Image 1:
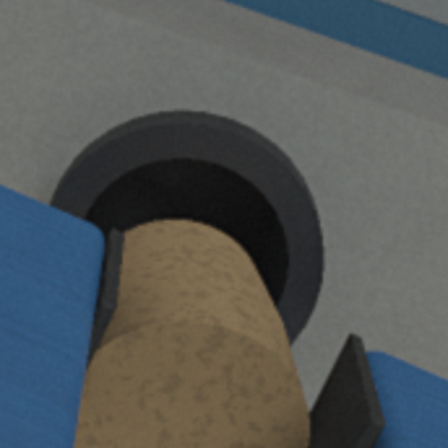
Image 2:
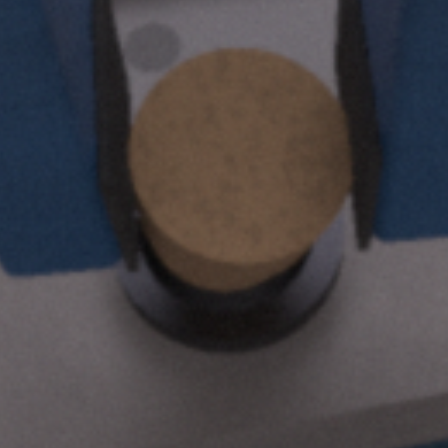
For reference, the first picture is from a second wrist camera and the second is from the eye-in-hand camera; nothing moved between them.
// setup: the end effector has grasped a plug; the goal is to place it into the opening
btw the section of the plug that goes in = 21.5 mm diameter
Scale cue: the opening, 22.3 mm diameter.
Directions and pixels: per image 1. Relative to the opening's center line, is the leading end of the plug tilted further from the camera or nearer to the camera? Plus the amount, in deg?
10 degrees nearer
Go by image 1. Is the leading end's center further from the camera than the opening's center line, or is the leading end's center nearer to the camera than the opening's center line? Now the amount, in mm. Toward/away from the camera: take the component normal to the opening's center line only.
1.7 mm further
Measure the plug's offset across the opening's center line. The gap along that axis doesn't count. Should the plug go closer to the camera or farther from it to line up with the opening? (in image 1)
Closer
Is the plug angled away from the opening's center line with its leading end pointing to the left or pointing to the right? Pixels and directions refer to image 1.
Left
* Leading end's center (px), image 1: [172, 300]
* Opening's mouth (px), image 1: [181, 261]
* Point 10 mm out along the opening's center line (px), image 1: [180, 290]
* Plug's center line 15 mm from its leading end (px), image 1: [177, 375]
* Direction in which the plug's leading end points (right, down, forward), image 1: [-0.04, -0.46, 0.89]
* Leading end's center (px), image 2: [223, 216]
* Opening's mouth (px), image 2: [226, 226]
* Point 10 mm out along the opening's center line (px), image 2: [222, 196]
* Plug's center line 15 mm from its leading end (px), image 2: [233, 181]
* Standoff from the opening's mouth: 8.1 mm
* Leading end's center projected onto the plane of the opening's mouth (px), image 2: [226, 240]
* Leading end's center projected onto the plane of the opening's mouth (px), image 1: [173, 276]
